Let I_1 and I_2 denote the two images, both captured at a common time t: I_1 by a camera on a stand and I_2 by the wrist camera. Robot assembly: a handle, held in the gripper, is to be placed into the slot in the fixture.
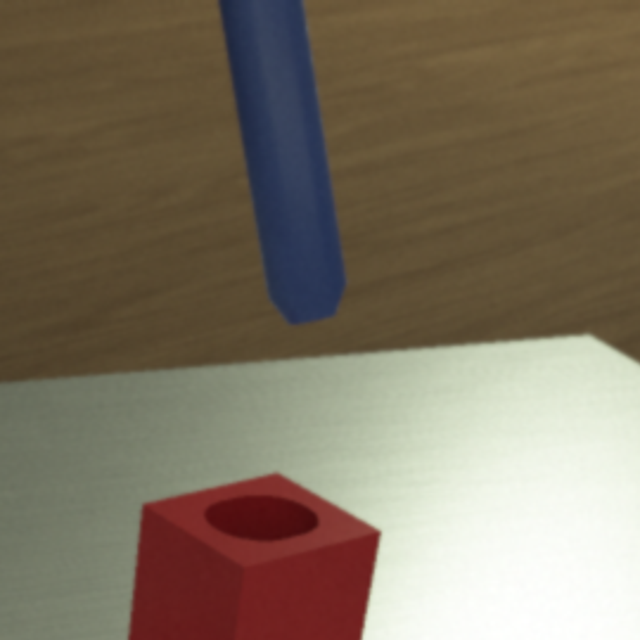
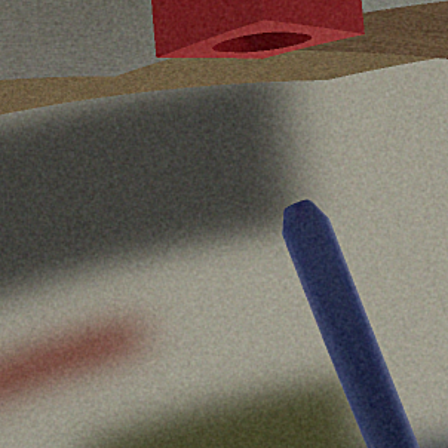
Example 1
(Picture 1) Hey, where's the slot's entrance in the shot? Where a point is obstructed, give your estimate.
(261, 517)
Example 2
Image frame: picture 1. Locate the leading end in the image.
(312, 319)
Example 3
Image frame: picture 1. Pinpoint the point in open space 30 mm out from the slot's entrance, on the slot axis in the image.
(290, 317)
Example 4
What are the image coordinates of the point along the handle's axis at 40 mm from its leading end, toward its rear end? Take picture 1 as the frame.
(263, 14)
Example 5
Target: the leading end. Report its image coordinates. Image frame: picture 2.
(298, 205)
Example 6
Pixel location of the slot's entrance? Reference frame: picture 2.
(262, 42)
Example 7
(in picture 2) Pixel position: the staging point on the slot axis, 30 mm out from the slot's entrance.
(282, 215)
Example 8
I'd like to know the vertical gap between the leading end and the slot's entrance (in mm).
29 mm
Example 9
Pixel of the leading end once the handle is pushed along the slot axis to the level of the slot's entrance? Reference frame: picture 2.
(279, 43)
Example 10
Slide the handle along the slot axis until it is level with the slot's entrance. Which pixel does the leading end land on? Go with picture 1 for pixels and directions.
(283, 511)
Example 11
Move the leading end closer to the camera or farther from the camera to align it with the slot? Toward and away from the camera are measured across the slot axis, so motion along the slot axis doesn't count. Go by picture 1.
closer
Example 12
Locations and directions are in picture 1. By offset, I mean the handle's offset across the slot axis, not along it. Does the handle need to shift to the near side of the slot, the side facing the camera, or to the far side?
near
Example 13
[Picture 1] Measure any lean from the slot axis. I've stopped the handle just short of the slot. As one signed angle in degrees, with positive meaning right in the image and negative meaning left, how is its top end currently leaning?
-17.9°
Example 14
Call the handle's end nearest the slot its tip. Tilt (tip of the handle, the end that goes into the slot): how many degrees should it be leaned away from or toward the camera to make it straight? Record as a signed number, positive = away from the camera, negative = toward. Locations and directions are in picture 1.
11.7°
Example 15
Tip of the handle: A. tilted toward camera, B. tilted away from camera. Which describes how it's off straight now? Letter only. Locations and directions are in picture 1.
A
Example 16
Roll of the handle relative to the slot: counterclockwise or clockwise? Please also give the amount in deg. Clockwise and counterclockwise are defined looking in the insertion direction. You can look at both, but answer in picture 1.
clockwise, 26.1 deg
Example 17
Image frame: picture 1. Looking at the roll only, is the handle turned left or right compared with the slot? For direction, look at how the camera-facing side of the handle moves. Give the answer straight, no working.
left
